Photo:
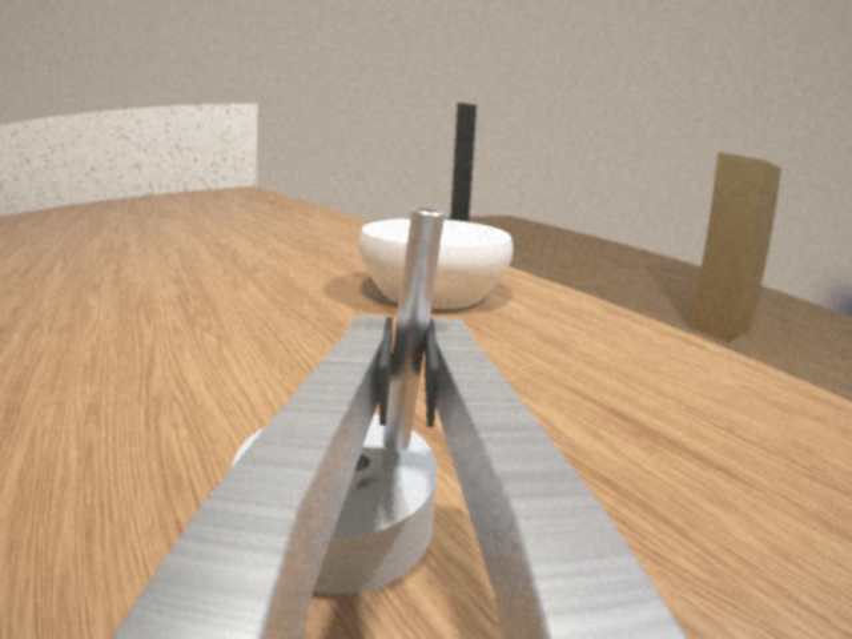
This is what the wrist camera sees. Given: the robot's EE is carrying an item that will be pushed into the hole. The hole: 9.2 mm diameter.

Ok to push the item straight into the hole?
Not yet. Tilt the item's back end 5.1 degrees left, pivoting on its tip. Shift the item 12.7 mm left and 7.4 mm closer to the camera. Then guide it straight in.
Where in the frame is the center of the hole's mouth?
(354, 460)
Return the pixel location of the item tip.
(395, 442)
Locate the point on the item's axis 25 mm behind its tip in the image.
(405, 372)
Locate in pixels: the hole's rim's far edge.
(355, 451)
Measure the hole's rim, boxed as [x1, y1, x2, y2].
[339, 451, 369, 470]
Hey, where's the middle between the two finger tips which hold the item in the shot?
(408, 342)
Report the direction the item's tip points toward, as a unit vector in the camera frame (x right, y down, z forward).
[-0.14, 0.93, 0.33]
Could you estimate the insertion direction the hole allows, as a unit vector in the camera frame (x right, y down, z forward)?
[-0.05, 0.94, 0.34]
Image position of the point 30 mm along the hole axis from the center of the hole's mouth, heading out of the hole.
(352, 373)
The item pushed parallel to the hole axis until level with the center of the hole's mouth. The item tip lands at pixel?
(395, 446)
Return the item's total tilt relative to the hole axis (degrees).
5.1
